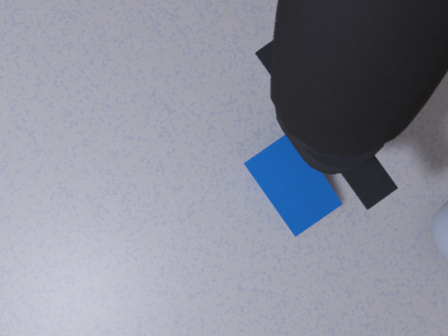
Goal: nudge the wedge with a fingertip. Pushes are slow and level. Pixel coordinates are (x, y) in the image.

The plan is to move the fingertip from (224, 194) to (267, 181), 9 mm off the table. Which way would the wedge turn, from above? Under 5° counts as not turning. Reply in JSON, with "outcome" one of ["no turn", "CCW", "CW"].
{"outcome": "no turn"}

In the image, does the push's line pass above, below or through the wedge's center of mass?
Through it
